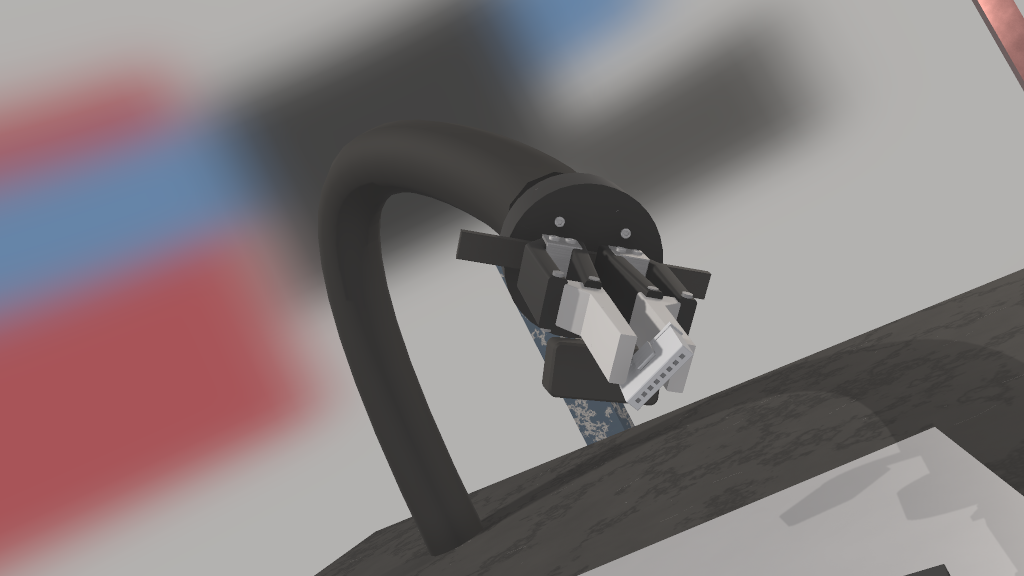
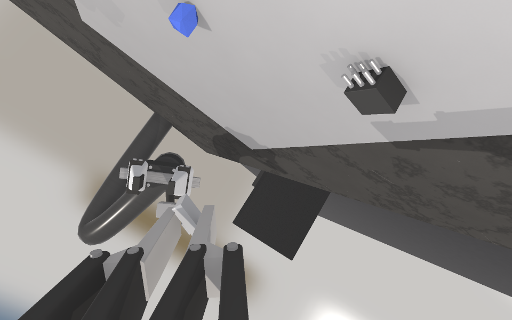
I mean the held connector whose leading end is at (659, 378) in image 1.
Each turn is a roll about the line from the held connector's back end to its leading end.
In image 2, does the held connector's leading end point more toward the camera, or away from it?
away
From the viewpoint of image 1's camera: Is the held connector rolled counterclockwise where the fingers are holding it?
no
